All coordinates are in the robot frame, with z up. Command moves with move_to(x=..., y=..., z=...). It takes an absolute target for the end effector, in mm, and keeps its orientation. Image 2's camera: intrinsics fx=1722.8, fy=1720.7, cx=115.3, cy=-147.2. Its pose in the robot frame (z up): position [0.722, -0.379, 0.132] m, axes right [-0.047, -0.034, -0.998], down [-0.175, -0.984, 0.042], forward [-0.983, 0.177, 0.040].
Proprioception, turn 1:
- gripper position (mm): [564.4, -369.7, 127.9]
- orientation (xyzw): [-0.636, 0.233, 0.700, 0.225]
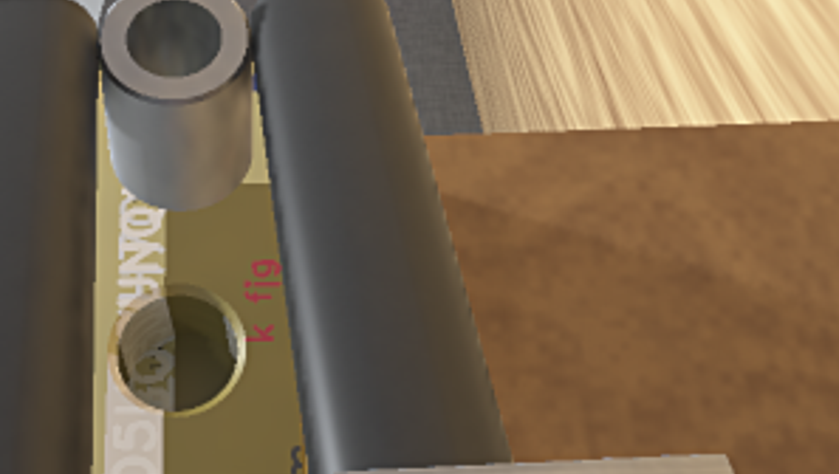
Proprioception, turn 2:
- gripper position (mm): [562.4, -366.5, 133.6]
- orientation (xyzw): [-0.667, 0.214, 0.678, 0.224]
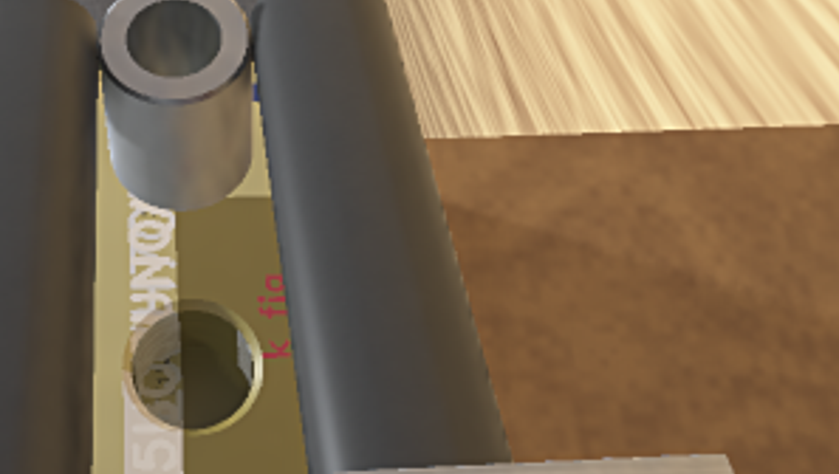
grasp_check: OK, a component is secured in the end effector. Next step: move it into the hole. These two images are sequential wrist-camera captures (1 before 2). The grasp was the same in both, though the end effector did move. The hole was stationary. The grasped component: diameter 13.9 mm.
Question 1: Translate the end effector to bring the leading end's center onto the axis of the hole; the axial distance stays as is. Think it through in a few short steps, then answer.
Now at [562.4, -366.5, 133.6]
Move by [2.1, -3.9, 0.1]
x: 562.4 + 2.1 = 564.5
y: -366.5 - 3.9 = -370.4
z: 133.6 + 0.1 = 133.7
So: move_to(x=564.5, y=-370.4, z=133.7)

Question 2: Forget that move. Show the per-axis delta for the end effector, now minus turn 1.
[-2.0, 3.2, 5.7]

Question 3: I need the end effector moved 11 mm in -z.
move_to(x=562.4, y=-366.5, z=122.6)
